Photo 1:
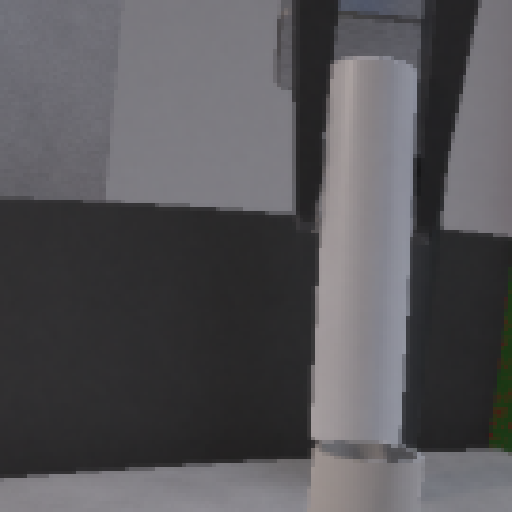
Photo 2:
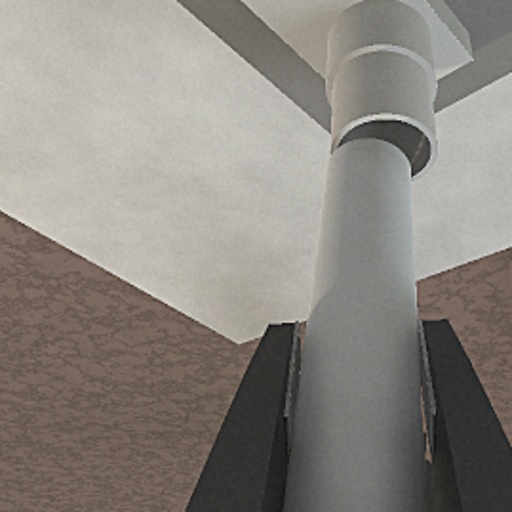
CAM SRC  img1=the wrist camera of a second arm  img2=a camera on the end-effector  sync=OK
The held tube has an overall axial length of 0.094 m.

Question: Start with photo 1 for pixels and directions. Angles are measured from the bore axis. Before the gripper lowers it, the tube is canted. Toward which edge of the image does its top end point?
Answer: Left
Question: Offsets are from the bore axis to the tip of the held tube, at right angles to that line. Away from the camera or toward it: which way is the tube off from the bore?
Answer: toward
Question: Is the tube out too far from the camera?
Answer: No
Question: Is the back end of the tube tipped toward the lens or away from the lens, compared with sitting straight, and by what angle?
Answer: Away from the lens, 9.8°
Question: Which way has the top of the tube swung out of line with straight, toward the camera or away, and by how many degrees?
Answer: Away from the camera, 9.8°
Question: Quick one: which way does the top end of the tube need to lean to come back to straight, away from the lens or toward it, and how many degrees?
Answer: Toward the lens, 9.8°
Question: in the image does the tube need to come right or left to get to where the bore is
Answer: right
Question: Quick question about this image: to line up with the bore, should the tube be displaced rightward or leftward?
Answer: It should be displaced rightward.
